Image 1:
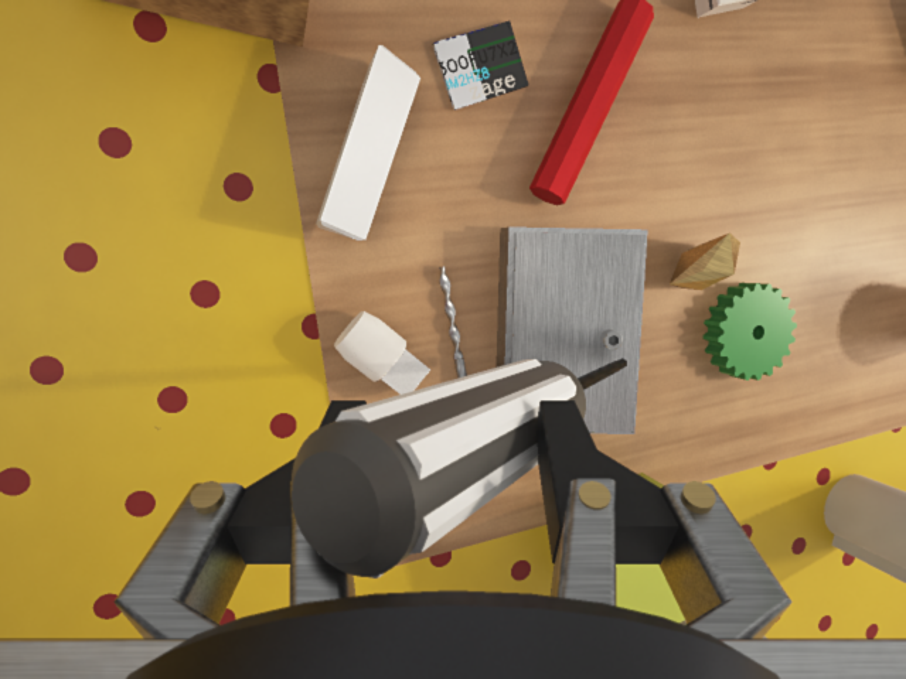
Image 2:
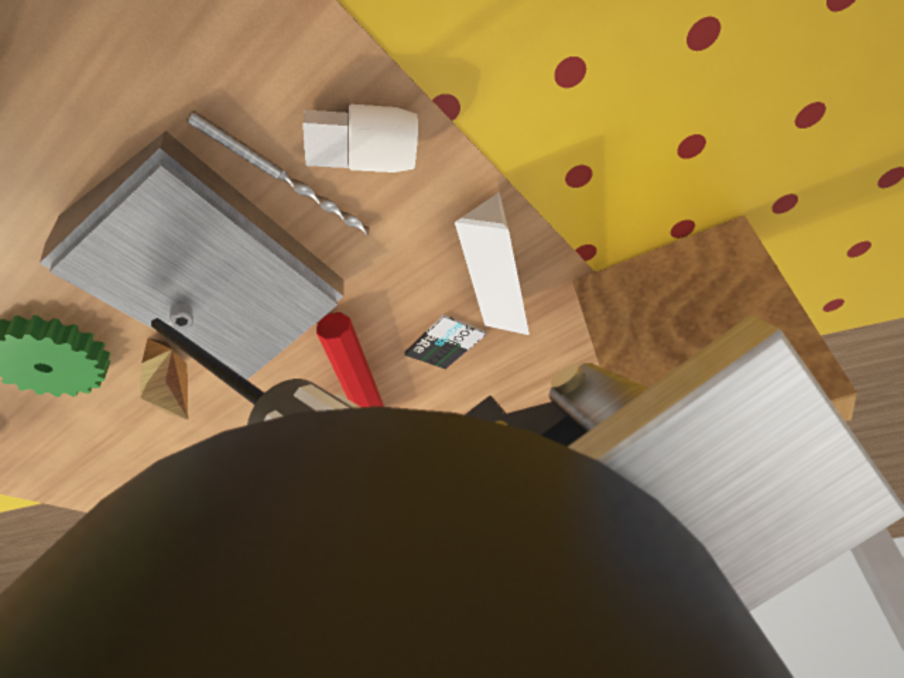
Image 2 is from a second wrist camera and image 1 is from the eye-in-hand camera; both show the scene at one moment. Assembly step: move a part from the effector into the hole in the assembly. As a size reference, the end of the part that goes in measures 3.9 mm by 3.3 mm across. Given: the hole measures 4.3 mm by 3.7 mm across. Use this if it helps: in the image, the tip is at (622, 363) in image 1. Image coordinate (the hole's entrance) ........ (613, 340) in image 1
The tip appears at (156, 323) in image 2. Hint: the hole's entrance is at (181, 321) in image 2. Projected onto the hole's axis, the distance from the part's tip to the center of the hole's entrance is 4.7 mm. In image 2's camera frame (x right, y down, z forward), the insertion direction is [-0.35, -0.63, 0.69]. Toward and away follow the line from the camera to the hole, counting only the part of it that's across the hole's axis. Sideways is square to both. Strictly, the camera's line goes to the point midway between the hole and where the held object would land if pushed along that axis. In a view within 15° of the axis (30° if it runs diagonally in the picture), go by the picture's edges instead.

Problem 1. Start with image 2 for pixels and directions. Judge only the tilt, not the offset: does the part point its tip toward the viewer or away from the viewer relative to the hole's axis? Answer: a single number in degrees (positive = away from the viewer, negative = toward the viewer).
+22
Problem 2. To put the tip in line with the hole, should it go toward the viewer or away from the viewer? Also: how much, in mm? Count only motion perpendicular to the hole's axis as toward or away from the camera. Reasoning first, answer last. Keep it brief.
Image 2: tip at (156, 323), hole at (181, 321)
Image 1: tip at (622, 363), hole at (613, 340)
Let g be the gap along the axis, d the offset away from image 2's camera, and s the offset to the right in image 2
s ≈ -7.5 mm
In image 2 it looks 0.4 mm out along the axis: 0.61 g + 0.79 d + 0.02 s = 0.4
In image 1 it looks 6.0 mm across the axis (down is positive): -0.9 d - 0.44 s = 6.0
Solving: g = 4.8 mm, d = -3.0 mm
Answer: 3.0 mm away
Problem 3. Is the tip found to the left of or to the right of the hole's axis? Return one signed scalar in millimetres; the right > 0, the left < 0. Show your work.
Tip at (156, 323), hole at (181, 321)
Gap along the axis ≈ 4.7 mm
Pushed straight in, it lands at (156, 314)
Its miss has a component of 25.0 px to the left
Scale that way ≈ 3.36 px/mm
Offset = 25.0 / 3.36 = 7.4 mm
Answer: -7.4
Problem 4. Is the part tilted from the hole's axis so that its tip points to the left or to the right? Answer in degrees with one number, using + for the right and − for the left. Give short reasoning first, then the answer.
Tip at (156, 323)
50 mm back along its center line: (223, 372)
If it were straight, that would be at (154, 440)
The difference has a component of 69.1 px to the right
At about 4.19 px/mm, that's 69.1 / 4.19 = 16.5 mm
Its back end leans asin(16.5 / 50) = 19° that way, so its tip points to the left
Answer: -19
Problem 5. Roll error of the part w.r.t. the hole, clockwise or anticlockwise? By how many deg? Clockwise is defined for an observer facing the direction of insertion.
Can't tell exactly from this view: probably between 15 deg clockwise and 17 deg anticlockwise. A closer look or another angle would help.
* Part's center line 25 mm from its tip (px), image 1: (605, 371)
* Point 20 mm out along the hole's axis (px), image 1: (630, 348)
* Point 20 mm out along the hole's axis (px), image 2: (183, 360)
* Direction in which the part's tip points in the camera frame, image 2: [-0.70, -0.28, 0.66]
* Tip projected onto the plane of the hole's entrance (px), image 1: (618, 360)
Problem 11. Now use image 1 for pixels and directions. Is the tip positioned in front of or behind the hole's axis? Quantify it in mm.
5.6 mm behind
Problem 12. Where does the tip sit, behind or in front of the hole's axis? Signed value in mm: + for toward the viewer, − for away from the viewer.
-5.6
